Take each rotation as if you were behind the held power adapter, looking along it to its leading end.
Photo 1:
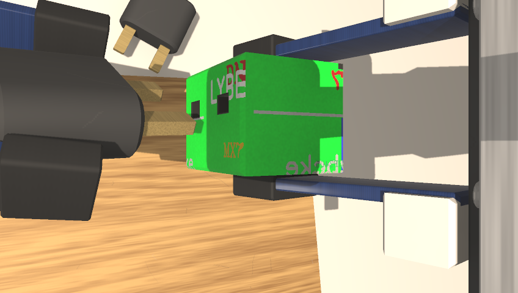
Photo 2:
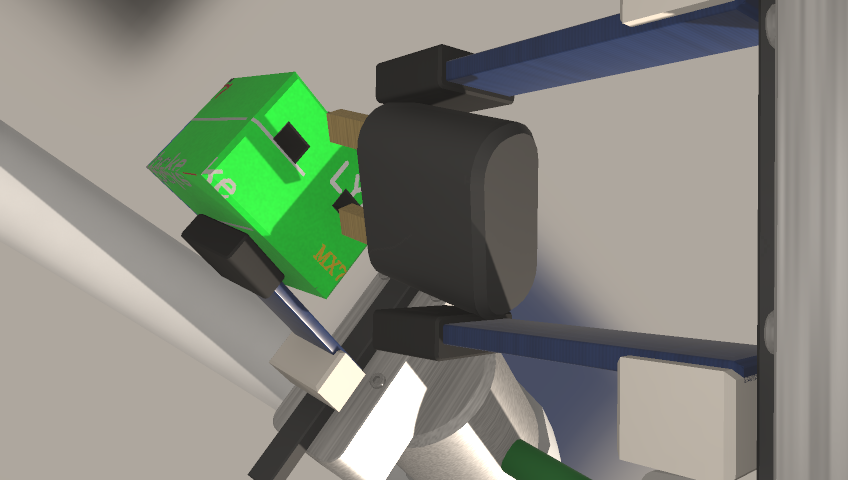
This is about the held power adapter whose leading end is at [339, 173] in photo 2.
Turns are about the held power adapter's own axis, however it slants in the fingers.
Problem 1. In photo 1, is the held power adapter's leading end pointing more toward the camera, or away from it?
Away
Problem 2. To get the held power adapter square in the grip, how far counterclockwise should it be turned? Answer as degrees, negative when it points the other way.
-23
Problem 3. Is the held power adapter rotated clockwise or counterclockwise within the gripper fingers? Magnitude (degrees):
23° counterclockwise
